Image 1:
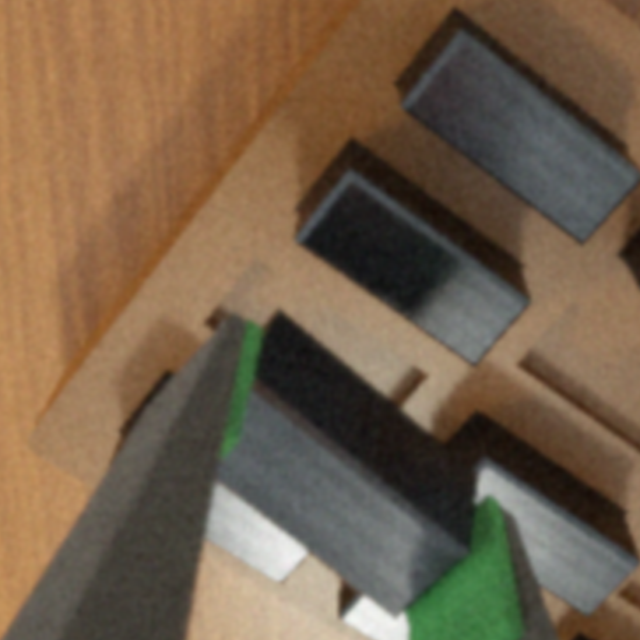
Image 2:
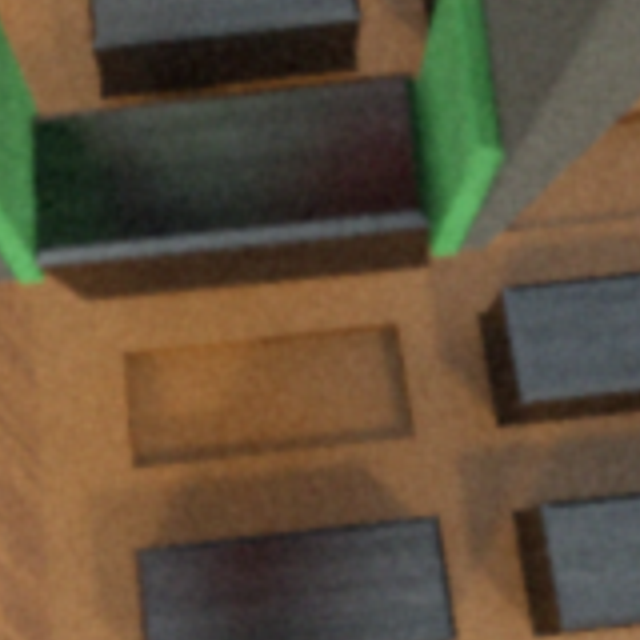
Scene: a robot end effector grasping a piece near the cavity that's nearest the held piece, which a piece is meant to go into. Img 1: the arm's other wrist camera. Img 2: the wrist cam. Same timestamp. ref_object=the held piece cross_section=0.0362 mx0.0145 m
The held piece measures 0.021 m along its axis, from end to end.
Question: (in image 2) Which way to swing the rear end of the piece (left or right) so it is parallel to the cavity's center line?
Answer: right
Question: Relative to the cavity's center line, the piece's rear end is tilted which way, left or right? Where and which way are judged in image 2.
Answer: left
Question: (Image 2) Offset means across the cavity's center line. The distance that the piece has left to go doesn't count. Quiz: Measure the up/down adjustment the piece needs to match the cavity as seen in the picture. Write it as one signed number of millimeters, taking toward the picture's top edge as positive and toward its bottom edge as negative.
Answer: -11.0 mm
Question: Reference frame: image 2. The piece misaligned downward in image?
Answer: No
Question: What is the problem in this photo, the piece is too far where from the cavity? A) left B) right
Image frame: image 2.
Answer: A
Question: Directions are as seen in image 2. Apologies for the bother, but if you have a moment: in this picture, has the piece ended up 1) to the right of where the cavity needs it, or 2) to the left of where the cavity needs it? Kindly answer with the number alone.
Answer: 2
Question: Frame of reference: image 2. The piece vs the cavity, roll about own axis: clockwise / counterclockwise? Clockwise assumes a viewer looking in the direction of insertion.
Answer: clockwise
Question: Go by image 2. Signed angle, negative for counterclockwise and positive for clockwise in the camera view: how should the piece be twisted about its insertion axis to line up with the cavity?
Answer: -2.6°
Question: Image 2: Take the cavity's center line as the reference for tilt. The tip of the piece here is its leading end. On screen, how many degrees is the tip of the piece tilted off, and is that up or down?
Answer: 4.6°, up
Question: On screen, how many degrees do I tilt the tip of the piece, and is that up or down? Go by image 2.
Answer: 4.6°, down
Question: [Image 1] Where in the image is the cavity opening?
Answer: (317, 350)
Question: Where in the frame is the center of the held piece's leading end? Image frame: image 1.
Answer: (348, 422)
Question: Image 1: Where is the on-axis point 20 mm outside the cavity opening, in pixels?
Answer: (311, 407)
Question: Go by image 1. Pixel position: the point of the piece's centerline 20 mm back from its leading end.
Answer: (321, 501)
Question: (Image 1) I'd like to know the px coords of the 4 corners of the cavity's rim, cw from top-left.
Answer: (255, 256), (429, 375), (375, 437), (201, 324)
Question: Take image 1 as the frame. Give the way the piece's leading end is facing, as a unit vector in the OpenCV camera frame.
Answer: [0.09, -0.34, 0.93]
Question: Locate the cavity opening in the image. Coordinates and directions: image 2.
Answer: (267, 394)
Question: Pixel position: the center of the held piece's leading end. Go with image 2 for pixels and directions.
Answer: (251, 220)
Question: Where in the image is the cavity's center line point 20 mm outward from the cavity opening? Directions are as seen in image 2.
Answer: (267, 362)
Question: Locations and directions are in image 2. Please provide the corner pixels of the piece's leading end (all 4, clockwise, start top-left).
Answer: (92, 180), (407, 145), (419, 261), (97, 293)
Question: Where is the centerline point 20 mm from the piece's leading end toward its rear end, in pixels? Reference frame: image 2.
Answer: (222, 167)
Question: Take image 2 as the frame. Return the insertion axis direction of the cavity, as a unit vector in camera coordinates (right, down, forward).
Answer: [0.03, 0.30, 0.96]
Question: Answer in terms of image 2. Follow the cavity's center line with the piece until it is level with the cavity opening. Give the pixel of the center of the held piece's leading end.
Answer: (254, 314)
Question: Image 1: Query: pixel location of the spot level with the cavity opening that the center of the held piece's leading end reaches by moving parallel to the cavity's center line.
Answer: (354, 302)
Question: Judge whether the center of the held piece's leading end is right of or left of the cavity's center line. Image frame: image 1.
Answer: right
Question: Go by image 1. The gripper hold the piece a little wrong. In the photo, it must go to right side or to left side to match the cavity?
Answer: Left side
